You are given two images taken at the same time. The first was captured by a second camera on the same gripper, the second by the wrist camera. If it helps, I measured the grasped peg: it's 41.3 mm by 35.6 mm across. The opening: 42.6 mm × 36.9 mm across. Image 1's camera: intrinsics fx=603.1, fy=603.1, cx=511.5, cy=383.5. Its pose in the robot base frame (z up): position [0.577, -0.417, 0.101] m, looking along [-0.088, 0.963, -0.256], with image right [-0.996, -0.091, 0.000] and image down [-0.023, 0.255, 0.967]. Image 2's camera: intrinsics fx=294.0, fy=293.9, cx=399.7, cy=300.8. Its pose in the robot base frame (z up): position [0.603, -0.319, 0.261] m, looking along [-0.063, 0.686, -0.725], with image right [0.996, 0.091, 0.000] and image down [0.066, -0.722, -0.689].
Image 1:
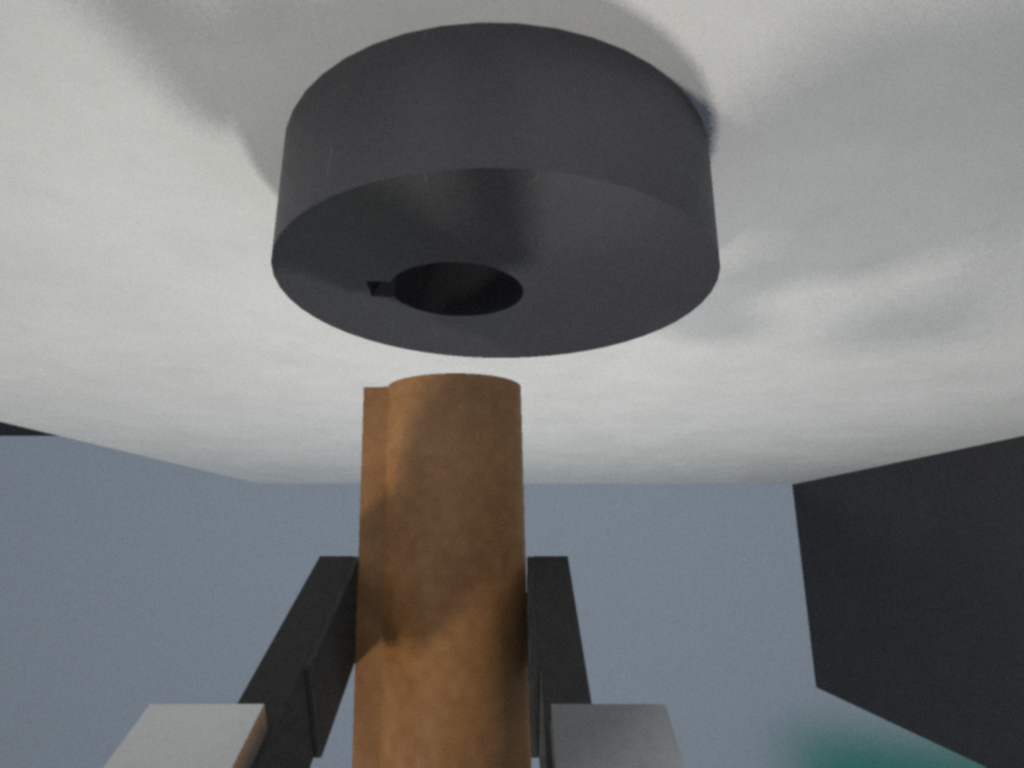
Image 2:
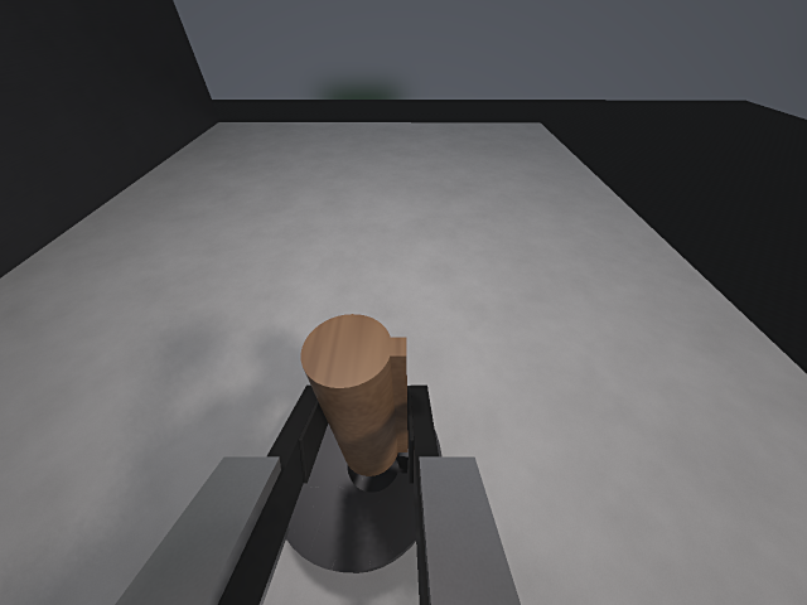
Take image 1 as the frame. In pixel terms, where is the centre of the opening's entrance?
(457,292)
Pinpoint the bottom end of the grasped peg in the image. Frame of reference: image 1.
(455,388)
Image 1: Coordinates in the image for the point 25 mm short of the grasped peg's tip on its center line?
(455,482)
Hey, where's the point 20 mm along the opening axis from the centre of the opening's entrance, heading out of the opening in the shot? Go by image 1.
(455,360)
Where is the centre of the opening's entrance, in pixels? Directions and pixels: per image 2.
(373,461)
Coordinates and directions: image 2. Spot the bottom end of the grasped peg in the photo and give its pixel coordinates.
(371,445)
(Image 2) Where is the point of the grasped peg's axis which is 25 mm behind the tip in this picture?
(367,429)
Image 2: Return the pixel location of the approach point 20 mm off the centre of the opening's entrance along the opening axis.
(371,452)
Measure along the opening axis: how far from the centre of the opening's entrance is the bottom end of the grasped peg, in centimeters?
2.71 cm
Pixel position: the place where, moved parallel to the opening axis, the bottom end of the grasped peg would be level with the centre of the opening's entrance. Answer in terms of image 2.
(374,457)
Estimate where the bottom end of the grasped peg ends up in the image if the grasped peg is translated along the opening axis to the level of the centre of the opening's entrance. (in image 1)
(457,295)
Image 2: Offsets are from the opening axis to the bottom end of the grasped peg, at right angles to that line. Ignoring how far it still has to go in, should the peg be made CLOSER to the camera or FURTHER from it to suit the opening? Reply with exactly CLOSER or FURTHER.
CLOSER
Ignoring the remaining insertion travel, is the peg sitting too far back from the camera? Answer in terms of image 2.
Yes.
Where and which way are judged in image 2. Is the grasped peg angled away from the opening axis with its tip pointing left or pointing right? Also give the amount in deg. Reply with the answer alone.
Right, 1°
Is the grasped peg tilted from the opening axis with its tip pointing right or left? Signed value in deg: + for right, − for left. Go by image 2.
1
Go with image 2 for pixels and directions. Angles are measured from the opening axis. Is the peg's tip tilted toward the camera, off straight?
Yes.
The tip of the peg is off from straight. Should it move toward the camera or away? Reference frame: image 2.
away
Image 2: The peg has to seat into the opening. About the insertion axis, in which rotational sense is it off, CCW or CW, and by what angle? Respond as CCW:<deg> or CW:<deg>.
CCW:5
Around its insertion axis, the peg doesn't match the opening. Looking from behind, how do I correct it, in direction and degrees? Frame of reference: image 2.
Clockwise by 5°
